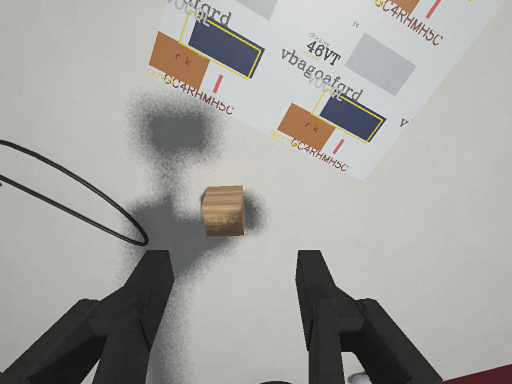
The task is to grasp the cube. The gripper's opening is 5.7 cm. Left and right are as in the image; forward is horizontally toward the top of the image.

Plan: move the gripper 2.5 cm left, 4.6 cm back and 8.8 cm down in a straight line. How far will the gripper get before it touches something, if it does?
All the way
